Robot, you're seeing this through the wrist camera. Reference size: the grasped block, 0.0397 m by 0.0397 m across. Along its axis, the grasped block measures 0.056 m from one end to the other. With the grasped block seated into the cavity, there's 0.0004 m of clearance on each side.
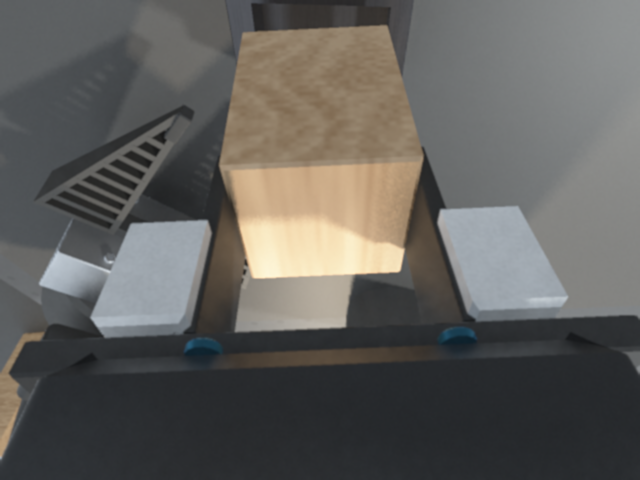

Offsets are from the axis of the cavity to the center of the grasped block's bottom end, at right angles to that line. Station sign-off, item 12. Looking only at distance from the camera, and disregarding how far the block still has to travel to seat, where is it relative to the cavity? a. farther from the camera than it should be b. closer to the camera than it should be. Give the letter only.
a

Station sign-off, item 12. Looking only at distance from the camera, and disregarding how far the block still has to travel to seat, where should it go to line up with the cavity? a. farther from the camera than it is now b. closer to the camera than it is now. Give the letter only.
b

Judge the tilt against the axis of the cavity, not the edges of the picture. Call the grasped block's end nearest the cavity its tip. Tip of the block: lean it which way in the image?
Right

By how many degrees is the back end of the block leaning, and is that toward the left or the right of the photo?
7.1°, toward the right.

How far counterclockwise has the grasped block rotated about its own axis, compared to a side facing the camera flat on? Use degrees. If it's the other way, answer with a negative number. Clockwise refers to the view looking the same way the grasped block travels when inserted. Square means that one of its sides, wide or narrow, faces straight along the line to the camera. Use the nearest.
-0.2

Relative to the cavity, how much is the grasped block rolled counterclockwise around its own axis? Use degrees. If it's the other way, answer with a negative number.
1.3

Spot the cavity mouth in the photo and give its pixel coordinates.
(320, 71)

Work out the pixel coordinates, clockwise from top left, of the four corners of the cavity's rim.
(250, 3), (391, 7), (377, 126), (266, 121)

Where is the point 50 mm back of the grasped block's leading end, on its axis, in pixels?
(323, 210)

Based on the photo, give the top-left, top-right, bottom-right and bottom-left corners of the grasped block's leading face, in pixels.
(246, 33), (383, 27), (374, 138), (265, 143)

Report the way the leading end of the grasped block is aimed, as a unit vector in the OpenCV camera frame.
[-0.03, -0.78, 0.62]

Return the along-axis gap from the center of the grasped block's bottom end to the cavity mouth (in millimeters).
10.2 mm

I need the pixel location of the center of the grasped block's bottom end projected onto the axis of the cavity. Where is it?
(317, 88)

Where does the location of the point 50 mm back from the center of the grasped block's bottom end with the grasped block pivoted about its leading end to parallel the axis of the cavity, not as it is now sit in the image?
(297, 209)

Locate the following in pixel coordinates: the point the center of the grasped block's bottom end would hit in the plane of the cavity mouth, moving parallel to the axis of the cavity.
(320, 74)
